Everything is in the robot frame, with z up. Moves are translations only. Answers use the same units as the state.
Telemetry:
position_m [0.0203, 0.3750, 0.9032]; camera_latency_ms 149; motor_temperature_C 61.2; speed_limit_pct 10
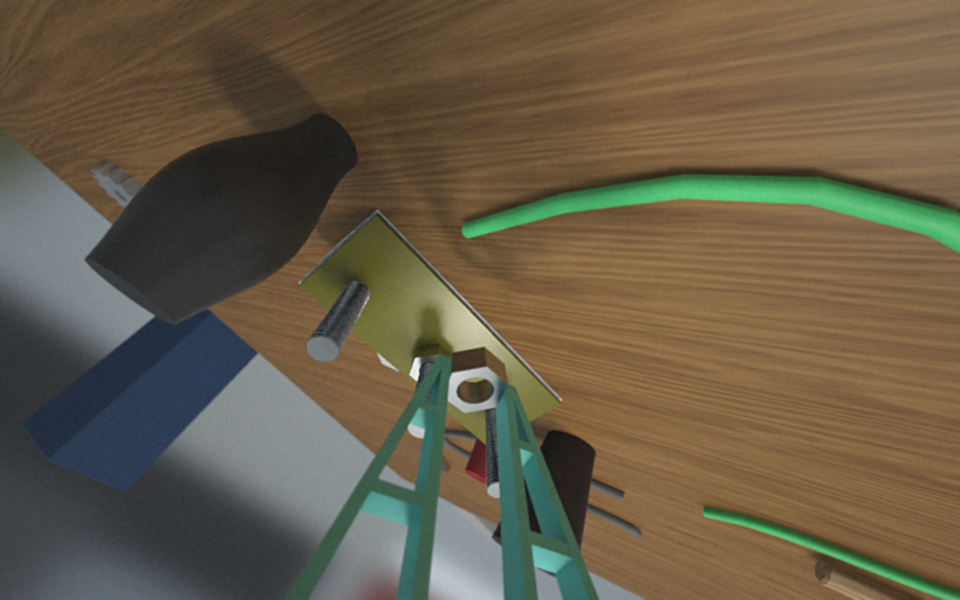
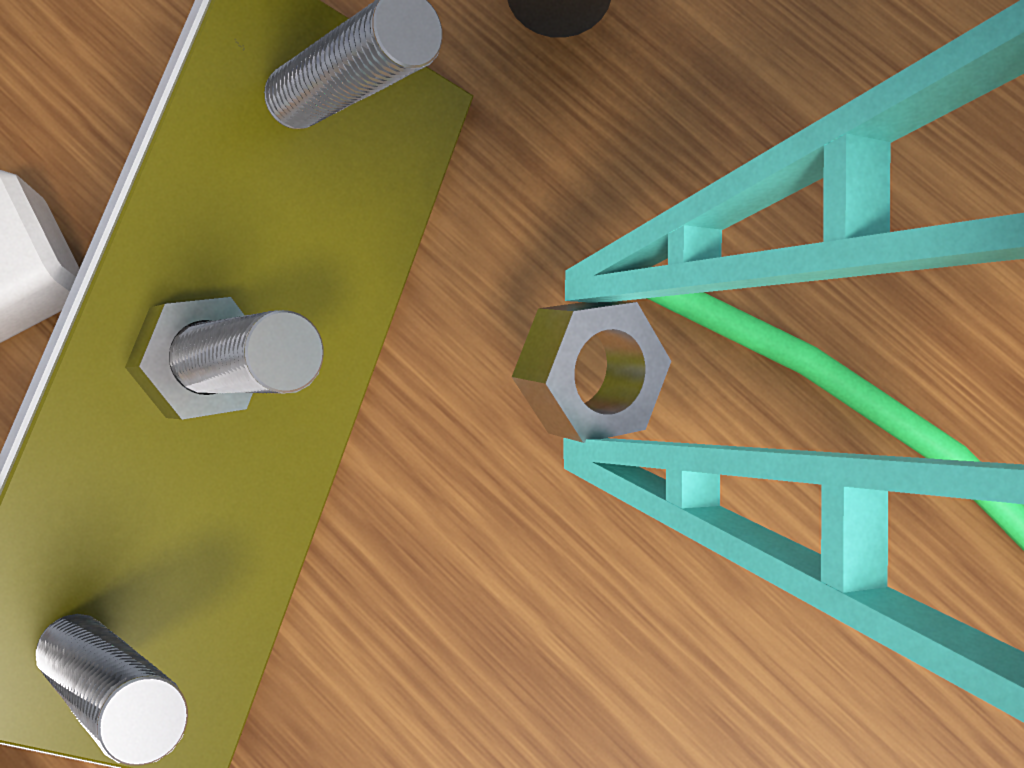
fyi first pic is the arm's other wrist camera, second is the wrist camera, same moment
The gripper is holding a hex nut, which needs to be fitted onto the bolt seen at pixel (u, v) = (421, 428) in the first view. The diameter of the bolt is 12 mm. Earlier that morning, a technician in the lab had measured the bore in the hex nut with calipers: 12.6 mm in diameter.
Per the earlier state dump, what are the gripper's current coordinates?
[0.0203, 0.3750, 0.9032]
